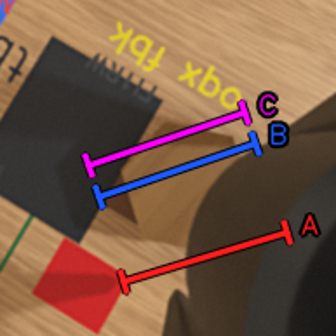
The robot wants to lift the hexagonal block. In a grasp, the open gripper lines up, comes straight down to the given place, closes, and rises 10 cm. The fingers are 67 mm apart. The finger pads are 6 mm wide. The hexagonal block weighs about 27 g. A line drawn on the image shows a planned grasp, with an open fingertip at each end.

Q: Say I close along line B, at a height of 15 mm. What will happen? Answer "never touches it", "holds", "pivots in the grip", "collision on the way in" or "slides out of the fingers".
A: holds
